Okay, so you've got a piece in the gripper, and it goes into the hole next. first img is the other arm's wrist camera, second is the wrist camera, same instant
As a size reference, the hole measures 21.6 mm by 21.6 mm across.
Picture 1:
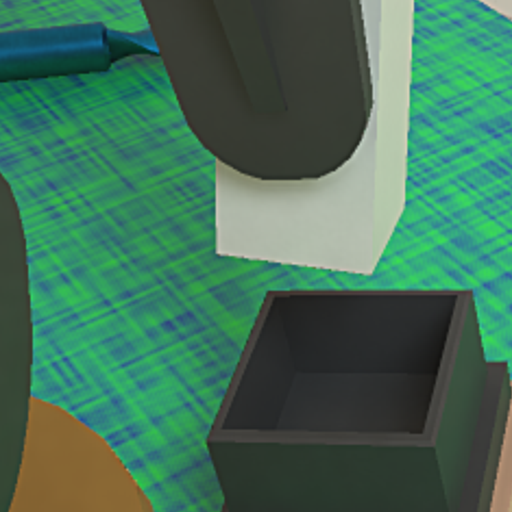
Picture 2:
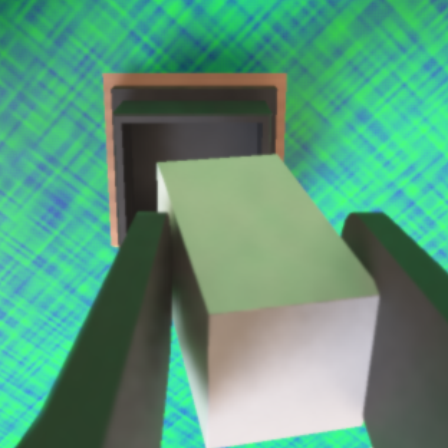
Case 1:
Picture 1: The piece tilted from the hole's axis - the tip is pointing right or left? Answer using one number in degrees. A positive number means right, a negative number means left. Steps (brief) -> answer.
Tip at (313, 230)
10 mm back along its center line: (315, 143)
If it were straight, that would be at (294, 152)
The difference has a component of 23.2 px right
At about 9.89 px/mm, that's 23.2 / 9.89 = 2.3 mm
Its back end leans asin(2.3 / 10) = 13° that way, so its tip points left
=> -13
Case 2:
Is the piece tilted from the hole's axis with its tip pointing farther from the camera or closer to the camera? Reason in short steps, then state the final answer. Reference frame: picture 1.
If it were straight, the piece would be seen about 55° from end-on
It's seen about 63° from end-on
Its back end leans 63 - 55 = 8° farther from the camera, so its tip points closer to the camera
=> closer
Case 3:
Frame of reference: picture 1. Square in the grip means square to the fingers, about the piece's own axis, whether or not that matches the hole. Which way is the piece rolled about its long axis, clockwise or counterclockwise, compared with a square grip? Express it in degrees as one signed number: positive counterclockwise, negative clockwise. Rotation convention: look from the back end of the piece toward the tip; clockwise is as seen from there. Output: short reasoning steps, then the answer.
Across its tip, its midline runs from (240, 221) to (388, 240)
Square in the fingers, that would run from (240, 221) to (388, 239)
So it's rolled about 1° clockwise
=> -1
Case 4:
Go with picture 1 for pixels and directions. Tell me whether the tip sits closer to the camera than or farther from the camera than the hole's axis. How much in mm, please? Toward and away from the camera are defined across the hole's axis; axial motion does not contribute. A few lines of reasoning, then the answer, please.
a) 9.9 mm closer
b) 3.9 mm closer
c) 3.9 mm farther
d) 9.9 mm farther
Picture 1: tip at (313, 230), hole at (343, 359)
Picture 2: tip at (216, 212), hole at (192, 190)
Let g be the gap along the axis, d the offset away from picture 1's camera, and s the offset to the right in picture 1
s ≈ 0.3 mm
In picture 1 it looks 13.7 mm out along the axis: 0.76 g + 0.64 d = 13.7
In picture 2 it looks 3.6 mm across the axis (right is positive): 0.88 d + 0.48 s = 3.6
Solving: g = 14.7 mm, d = 3.9 mm
=> c
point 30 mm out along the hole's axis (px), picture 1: (284, 128)
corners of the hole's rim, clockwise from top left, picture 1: (274, 295), (457, 294), (422, 433), (220, 429)
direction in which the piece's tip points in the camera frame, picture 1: [-0.03, 0.92, 0.40]
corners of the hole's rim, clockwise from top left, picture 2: (121, 122), (262, 122), (259, 254), (126, 254)
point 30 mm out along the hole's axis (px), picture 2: (185, 264)
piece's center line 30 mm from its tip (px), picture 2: (283, 356)
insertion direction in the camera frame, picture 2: [0.00, -0.30, 0.95]
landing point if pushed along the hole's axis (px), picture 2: (216, 183)
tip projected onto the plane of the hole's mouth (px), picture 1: (340, 336)
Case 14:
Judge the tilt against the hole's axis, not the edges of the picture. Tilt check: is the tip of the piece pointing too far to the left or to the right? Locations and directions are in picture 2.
left
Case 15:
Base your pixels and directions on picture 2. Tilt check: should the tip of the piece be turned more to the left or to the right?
right
